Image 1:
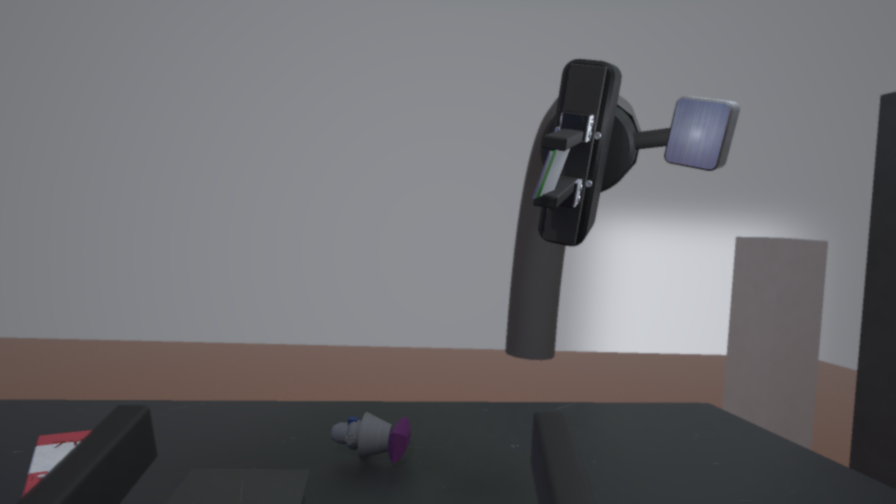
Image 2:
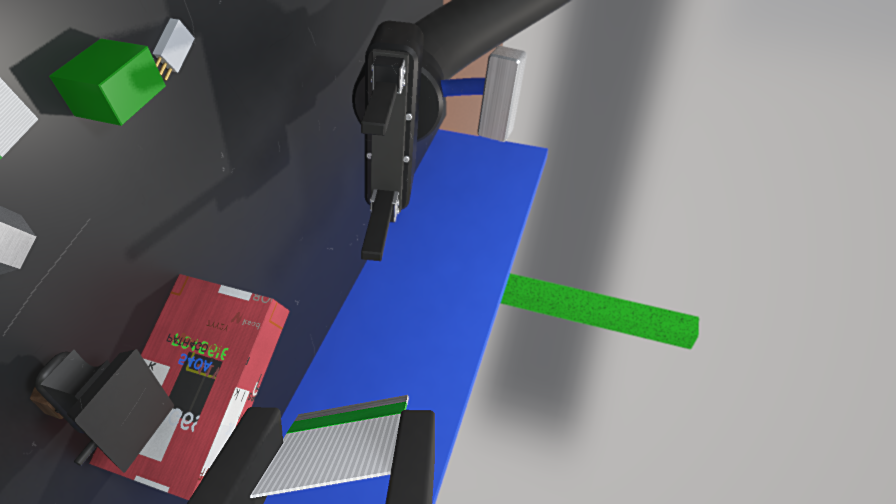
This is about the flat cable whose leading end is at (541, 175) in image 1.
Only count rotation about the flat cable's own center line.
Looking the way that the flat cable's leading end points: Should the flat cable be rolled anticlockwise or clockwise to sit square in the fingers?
clockwise
